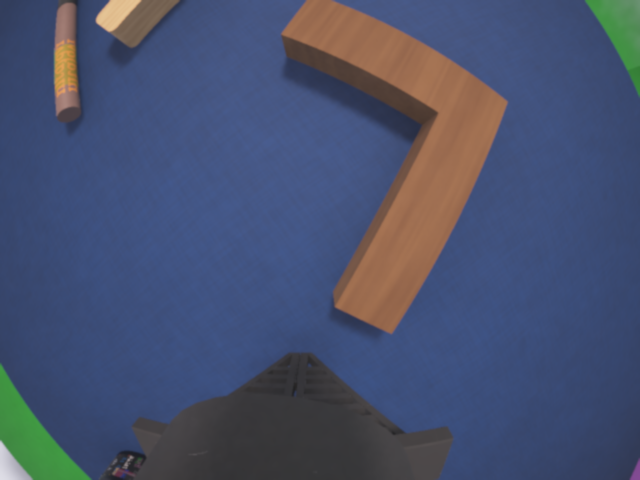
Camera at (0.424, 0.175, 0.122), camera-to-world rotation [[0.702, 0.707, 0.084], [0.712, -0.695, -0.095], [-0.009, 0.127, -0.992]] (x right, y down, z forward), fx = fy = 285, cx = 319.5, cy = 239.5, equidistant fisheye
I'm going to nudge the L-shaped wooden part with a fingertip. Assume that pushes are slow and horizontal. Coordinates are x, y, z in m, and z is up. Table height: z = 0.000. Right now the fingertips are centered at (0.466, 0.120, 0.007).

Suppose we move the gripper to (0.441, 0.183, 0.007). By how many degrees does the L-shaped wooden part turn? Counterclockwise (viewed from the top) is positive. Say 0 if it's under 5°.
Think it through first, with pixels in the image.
The push goes from (300, 356) to (366, 221).
In the image, it goes mostly up.
The center of mass is at (406, 137).
The push's line passes through the center of mass.
Pushing up, through the center of mass, slides it with almost no turn.
Answer: 0

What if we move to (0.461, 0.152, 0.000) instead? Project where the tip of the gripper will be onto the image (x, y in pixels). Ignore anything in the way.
(342, 299)
